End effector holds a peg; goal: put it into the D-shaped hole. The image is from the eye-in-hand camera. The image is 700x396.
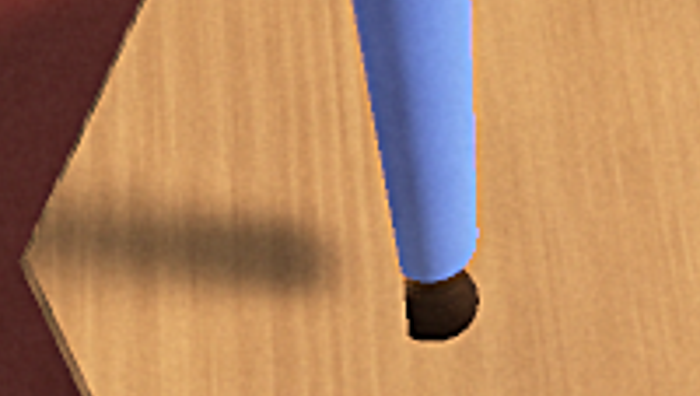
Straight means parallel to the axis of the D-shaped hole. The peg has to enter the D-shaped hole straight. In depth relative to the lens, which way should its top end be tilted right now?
Away from the lens
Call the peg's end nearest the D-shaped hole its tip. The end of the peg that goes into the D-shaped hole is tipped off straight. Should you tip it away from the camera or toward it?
toward
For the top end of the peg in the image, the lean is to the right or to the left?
left
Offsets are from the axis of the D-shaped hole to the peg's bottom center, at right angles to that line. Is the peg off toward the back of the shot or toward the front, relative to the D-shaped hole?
Toward the back
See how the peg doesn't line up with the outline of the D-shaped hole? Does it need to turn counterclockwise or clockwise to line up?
counterclockwise
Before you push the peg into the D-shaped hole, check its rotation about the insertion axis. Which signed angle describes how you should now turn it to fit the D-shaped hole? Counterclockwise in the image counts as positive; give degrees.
+5°
